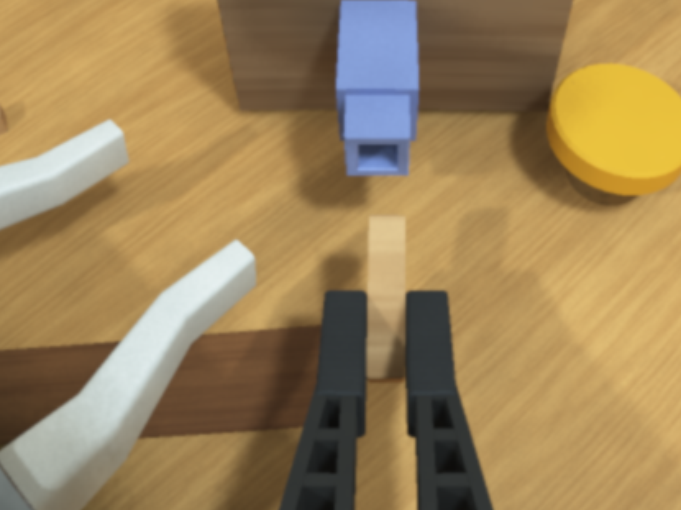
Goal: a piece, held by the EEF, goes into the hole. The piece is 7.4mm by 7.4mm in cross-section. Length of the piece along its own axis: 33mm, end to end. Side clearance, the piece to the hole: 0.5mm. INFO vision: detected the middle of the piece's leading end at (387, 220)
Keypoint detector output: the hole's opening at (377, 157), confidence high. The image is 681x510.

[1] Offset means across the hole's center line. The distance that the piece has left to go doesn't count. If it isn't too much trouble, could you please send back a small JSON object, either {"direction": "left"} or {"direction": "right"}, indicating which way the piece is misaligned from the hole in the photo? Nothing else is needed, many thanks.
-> {"direction": "right"}
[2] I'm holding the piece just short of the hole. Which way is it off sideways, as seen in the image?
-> Right.
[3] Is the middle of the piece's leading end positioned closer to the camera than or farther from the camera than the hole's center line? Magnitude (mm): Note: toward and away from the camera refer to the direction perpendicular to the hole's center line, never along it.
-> 2 mm farther
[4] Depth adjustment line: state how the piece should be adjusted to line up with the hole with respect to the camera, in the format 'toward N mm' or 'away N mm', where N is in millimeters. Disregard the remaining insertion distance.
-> toward 2 mm
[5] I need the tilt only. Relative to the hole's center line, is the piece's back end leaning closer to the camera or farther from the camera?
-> farther
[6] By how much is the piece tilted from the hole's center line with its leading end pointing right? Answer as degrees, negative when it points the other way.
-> 0
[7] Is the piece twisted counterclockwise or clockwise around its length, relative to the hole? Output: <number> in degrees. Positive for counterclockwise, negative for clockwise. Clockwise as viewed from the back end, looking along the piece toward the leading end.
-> 0
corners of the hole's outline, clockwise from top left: (357, 145), (397, 145), (396, 169), (358, 169)
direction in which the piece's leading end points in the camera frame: [0.01, -0.97, 0.25]
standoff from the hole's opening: 15 mm
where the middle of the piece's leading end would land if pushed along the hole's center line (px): (387, 163)
